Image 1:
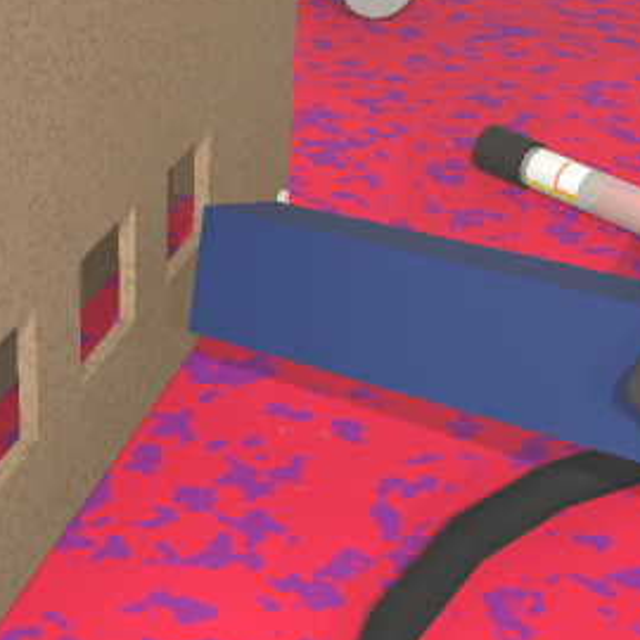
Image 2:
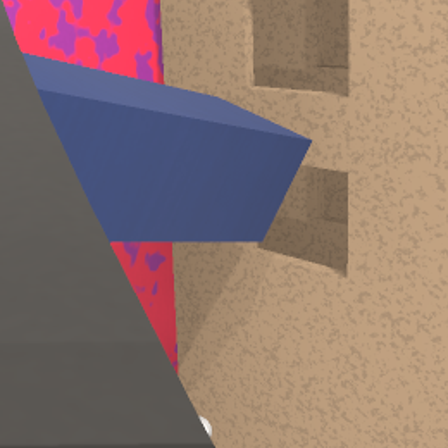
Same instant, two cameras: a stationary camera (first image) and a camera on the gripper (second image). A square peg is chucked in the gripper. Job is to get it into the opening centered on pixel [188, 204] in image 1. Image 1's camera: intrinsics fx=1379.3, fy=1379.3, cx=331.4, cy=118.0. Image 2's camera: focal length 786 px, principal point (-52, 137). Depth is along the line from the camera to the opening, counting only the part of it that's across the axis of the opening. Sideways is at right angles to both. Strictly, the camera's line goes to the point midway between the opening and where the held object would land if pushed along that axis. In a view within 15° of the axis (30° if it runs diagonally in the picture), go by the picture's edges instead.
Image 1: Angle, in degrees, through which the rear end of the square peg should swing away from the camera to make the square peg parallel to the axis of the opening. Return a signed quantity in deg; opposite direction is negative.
19
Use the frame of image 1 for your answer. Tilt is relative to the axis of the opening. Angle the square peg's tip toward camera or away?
toward
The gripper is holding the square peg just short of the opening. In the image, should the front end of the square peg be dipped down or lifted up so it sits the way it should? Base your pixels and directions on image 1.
down
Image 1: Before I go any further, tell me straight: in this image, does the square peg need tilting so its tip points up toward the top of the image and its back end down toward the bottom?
No
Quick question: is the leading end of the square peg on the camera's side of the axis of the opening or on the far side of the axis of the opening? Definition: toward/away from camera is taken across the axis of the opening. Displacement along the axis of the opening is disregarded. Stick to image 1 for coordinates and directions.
Camera's side
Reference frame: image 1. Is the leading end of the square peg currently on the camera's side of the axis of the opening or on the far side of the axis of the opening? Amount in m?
Camera's side, 0.0078 m
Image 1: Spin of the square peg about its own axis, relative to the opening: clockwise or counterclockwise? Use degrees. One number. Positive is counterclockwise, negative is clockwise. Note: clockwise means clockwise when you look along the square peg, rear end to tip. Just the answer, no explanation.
-18
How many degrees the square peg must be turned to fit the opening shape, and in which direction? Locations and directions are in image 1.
18° counterclockwise
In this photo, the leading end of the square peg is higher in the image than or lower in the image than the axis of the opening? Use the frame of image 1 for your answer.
Lower
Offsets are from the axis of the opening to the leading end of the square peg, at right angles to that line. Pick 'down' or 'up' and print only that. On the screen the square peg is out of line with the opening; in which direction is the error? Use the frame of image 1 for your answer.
down
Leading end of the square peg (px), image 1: (233, 263)
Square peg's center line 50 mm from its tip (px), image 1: (572, 348)
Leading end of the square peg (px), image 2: (239, 167)
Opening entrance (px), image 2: (295, 214)
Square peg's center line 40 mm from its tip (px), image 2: (75, 147)
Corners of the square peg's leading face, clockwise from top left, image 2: (217, 96), (312, 140), (262, 241), (175, 190)
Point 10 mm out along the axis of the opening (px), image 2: (258, 232)
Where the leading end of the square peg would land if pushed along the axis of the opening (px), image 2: (278, 151)
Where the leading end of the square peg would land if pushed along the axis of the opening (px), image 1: (162, 251)
